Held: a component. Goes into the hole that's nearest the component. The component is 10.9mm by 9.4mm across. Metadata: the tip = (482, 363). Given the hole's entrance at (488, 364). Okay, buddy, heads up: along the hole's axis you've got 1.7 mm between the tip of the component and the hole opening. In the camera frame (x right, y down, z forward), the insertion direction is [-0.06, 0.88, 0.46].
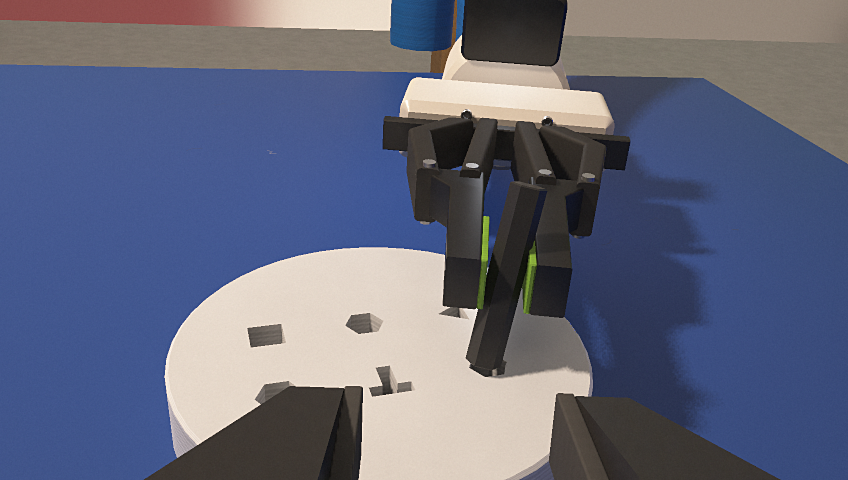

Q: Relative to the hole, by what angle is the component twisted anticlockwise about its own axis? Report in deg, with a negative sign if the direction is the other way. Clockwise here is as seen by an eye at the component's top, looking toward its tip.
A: -23
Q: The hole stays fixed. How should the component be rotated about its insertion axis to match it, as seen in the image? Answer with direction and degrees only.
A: counterclockwise 23 degrees
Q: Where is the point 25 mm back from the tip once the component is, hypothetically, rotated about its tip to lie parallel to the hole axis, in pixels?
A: (491, 292)
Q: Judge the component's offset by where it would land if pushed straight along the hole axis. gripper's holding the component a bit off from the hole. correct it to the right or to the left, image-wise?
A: to the right
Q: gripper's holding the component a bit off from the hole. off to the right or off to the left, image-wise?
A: to the left
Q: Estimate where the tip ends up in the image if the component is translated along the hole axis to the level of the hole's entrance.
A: (482, 368)
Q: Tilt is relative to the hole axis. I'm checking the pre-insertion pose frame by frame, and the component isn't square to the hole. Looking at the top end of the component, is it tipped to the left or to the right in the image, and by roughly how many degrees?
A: To the right, about 7°
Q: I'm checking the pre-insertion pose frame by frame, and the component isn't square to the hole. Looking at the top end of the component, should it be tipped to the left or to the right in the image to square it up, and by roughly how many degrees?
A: To the left, about 7°
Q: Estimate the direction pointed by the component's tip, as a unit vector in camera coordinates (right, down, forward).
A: [-0.22, 0.95, 0.19]
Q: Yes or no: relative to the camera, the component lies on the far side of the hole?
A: No
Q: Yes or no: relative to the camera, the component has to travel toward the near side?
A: No
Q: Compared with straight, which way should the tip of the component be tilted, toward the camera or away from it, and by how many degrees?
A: Away from the camera, 17°
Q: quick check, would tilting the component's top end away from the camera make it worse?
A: yes
